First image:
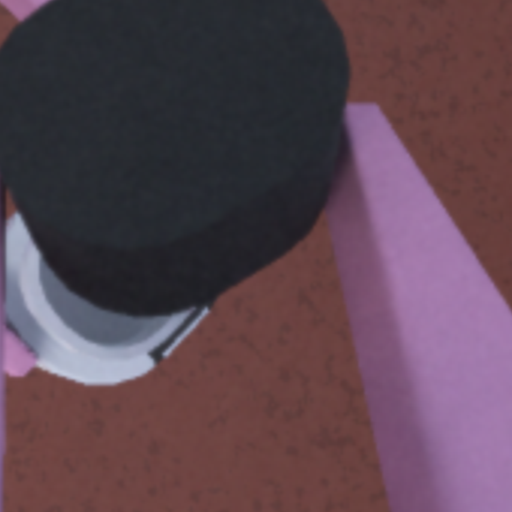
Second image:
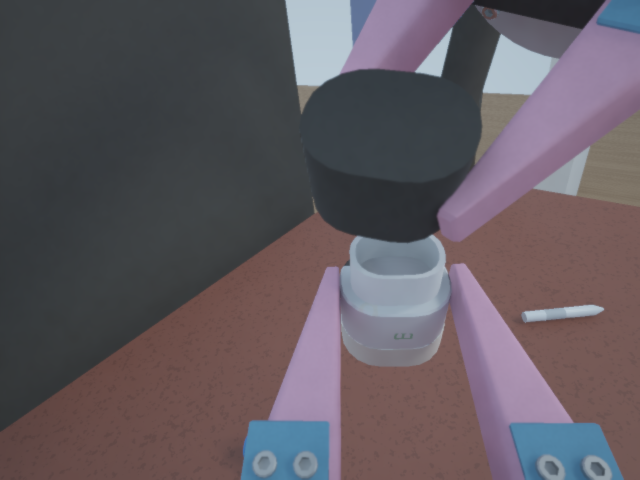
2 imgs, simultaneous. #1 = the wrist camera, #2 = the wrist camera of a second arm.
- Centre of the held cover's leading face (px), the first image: [172, 176]
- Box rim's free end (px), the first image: [128, 255]
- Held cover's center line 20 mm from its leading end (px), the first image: [160, 92]
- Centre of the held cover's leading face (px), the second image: [382, 190]
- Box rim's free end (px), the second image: [396, 251]
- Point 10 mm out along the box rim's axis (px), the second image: [398, 224]
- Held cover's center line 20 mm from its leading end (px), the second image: [387, 127]
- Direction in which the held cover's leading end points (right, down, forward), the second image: [0.10, 0.46, 0.88]
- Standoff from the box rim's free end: 24 mm
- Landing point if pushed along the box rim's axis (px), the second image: [379, 263]
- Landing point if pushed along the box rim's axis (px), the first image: [131, 199]
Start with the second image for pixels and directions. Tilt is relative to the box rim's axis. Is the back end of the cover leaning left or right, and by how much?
Right, 2°
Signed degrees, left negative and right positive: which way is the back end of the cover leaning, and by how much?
+2°
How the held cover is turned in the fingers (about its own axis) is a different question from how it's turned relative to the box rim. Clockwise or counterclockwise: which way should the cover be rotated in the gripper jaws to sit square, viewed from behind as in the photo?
Clockwise
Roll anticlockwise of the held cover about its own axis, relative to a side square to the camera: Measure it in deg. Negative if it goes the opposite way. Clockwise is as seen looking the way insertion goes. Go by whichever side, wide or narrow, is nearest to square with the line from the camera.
-7
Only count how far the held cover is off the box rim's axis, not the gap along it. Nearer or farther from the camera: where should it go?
farther
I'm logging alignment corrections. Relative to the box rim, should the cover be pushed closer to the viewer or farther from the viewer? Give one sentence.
It should be pushed farther from the viewer.
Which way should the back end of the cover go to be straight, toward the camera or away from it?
Away from the camera, by 20°.
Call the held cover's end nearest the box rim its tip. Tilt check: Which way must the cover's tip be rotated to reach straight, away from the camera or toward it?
The tip must be rotated 20° toward the camera.
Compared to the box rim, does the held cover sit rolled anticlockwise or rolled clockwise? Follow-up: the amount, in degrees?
Clockwise, 15 degrees
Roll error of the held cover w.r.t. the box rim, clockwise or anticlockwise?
Clockwise
